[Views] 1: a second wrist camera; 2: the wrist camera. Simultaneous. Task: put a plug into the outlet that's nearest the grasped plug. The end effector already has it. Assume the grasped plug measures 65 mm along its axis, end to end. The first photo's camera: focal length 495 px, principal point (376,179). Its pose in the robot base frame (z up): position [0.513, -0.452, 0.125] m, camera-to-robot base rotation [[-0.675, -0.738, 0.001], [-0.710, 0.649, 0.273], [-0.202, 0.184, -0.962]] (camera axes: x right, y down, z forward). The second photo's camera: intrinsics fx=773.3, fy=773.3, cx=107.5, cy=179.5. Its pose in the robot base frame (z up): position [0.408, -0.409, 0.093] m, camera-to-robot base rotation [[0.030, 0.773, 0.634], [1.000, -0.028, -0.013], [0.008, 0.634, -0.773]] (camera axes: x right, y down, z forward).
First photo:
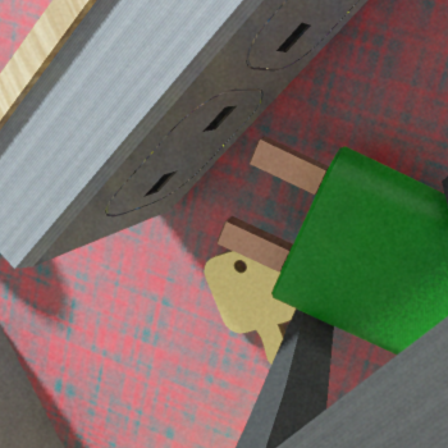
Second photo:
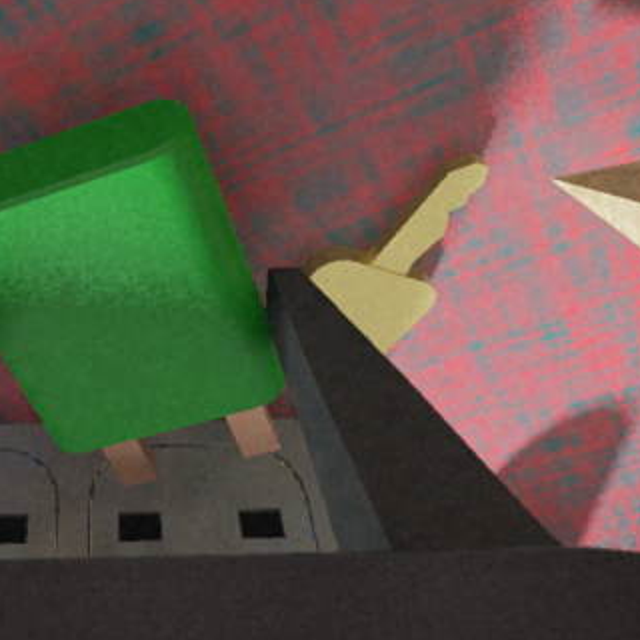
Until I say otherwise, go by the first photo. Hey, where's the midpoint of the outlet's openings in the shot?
(189,151)
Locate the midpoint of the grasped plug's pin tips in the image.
(239,189)
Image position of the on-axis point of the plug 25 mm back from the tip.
(335,235)
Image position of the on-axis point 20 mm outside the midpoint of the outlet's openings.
(249,217)
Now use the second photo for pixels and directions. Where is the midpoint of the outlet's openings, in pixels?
(200,524)
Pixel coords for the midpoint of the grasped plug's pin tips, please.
(200,461)
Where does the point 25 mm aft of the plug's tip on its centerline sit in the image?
(151,362)
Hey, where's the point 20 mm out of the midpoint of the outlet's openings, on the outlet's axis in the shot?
(206,465)
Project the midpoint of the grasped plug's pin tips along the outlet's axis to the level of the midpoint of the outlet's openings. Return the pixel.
(197,498)
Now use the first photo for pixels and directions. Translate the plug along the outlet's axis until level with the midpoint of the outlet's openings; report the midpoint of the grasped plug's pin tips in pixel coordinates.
(201,149)
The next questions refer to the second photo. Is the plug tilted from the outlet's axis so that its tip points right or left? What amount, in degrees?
21.6 degrees right
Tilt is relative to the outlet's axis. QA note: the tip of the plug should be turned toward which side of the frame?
Left
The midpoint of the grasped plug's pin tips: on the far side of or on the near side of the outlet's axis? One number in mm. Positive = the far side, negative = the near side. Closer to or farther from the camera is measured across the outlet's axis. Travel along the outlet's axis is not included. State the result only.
5
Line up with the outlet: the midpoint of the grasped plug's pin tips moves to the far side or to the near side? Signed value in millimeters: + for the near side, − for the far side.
5
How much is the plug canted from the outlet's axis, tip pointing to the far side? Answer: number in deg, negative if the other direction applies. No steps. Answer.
-5.2
